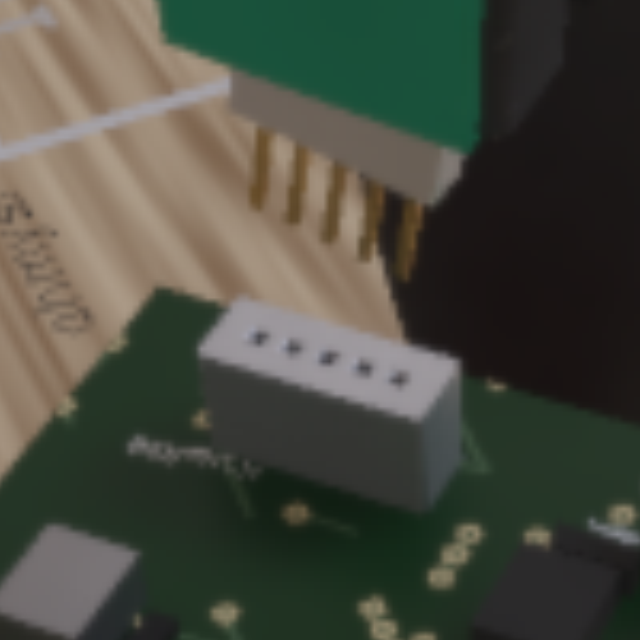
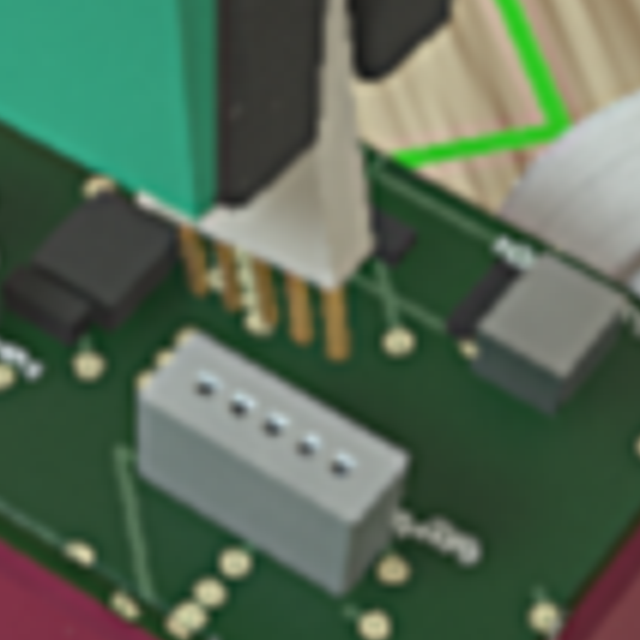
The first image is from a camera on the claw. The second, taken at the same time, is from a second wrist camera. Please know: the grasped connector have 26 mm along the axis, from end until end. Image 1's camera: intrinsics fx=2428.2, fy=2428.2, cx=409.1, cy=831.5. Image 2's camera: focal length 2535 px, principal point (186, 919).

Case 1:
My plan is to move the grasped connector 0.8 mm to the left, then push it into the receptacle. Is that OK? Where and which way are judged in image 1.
Not yet. Tilt the grasped connector's tail end 10.1 deg to the left and 4.8 deg further from the camera, pivoting on its lower end. Twist it 2.1 deg anticlockwise, as seen from its tail end. Then make that move, and guide it straight in.
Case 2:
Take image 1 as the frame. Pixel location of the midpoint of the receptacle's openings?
(327, 357)
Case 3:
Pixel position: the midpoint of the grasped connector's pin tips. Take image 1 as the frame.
(329, 239)
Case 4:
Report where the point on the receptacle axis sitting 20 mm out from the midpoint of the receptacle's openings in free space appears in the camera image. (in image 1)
(302, 92)
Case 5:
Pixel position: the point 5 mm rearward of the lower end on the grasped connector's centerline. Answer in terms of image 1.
(338, 176)
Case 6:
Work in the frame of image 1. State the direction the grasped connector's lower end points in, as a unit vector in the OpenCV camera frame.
[-0.14, 0.55, 0.82]
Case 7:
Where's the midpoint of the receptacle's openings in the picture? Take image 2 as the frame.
(272, 426)
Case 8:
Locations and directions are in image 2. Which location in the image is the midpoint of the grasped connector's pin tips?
(269, 320)
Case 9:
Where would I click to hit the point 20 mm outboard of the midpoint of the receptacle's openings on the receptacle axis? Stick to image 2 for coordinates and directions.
(293, 208)
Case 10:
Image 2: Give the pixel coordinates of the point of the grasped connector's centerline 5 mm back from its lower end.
(259, 259)
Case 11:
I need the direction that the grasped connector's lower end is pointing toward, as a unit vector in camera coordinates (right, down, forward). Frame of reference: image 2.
[0.14, 0.51, 0.85]
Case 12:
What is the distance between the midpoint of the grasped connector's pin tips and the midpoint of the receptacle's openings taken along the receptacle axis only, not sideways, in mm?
9.7 mm
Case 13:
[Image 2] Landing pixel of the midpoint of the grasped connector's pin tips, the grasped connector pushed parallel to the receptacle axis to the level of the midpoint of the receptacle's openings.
(260, 419)
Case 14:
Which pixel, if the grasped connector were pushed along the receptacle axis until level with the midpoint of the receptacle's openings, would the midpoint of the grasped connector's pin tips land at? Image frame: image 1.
(339, 360)
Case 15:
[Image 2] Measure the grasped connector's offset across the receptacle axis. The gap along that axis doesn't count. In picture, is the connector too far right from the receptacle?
No
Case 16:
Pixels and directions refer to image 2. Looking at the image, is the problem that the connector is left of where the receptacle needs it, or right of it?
It's left of it.
